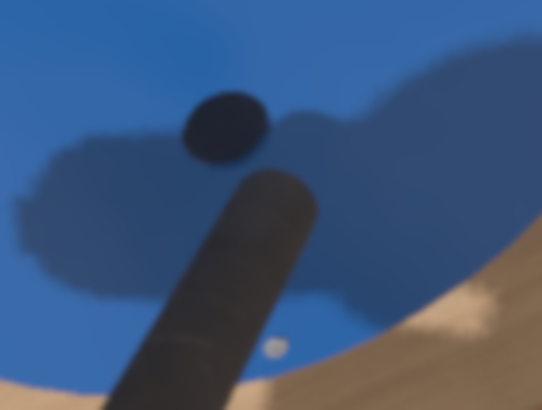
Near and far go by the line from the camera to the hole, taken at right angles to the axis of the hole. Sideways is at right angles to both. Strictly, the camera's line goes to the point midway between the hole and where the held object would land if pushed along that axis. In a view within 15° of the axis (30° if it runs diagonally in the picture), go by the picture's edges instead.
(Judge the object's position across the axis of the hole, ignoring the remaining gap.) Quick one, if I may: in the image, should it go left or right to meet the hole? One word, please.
left

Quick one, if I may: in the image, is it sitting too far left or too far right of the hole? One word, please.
right

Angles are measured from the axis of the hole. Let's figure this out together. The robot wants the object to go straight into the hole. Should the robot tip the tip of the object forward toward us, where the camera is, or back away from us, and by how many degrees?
Forward toward us, 14 degrees.

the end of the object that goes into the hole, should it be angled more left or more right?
left

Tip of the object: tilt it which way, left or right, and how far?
27° to the left

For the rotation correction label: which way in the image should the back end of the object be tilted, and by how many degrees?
Right, 27°
